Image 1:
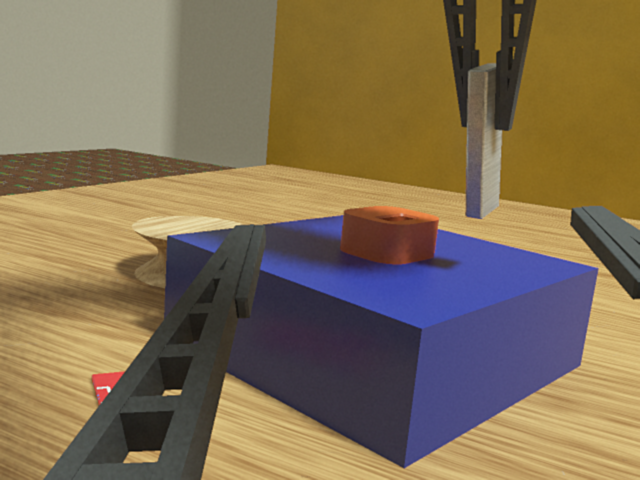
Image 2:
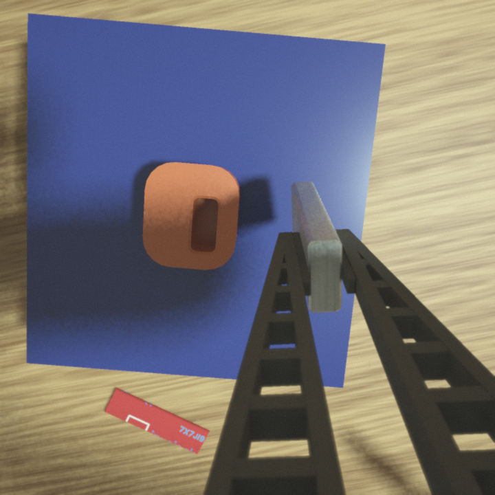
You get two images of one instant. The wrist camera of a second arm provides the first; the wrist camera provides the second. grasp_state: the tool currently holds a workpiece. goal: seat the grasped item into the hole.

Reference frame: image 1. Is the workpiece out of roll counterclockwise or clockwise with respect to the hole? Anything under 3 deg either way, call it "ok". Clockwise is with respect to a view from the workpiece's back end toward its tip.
Counterclockwise
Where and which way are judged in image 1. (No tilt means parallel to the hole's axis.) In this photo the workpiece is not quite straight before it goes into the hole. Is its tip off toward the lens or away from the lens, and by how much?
Away from the lens, 10°
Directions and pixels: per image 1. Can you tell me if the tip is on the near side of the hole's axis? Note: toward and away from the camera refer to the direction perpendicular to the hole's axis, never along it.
Yes
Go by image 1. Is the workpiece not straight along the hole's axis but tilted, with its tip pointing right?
Yes
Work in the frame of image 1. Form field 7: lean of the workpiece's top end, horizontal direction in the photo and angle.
Left, 6°
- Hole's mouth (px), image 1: (397, 217)
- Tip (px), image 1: (482, 211)
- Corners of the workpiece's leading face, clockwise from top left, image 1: (465, 216), (482, 204), (498, 206), (481, 219)
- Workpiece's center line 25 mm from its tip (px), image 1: (483, 159)
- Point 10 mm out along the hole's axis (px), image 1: (399, 197)
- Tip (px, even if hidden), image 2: (302, 207)
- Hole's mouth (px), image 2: (204, 225)
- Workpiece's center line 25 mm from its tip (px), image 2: (309, 227)
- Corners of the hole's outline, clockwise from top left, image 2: (193, 197), (218, 199), (214, 253), (190, 251)
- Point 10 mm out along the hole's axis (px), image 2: (201, 228)
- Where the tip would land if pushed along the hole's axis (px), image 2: (300, 205)
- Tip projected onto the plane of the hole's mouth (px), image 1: (479, 231)
